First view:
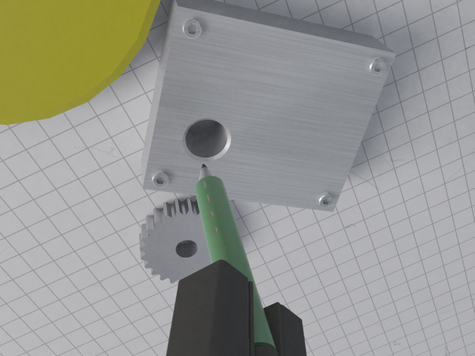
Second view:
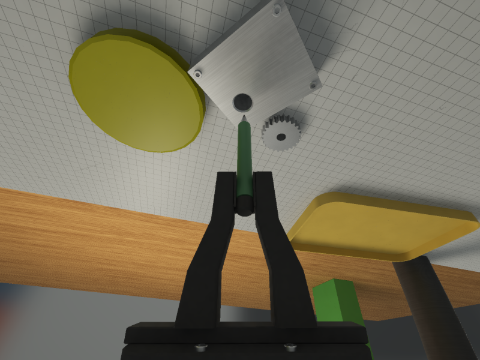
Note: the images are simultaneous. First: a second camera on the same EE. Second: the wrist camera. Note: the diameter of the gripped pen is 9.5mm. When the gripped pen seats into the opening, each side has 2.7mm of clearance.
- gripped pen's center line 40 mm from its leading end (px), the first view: [223, 240]
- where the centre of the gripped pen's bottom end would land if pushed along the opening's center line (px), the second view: [244, 108]
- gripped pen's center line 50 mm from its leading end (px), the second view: [244, 160]
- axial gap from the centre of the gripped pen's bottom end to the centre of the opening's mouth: 10.1 mm
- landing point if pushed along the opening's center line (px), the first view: [199, 151]
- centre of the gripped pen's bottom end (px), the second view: [244, 115]
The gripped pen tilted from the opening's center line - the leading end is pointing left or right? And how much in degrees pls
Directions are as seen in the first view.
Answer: 0 deg
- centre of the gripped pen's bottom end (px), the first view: [203, 165]
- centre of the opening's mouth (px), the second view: [242, 103]
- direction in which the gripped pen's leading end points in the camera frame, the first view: [-0.19, -0.54, 0.82]
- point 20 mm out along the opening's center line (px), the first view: [214, 168]
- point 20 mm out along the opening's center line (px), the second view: [241, 117]
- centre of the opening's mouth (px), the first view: [206, 140]
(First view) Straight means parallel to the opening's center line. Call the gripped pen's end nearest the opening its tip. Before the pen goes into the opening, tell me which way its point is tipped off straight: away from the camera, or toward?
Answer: Toward
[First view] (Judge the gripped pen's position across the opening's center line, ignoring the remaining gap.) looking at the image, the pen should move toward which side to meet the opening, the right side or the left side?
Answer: the right side
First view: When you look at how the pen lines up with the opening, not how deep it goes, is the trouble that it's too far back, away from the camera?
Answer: Yes
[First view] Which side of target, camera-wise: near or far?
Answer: Far.
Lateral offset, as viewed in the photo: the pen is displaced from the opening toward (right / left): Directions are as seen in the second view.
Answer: Right
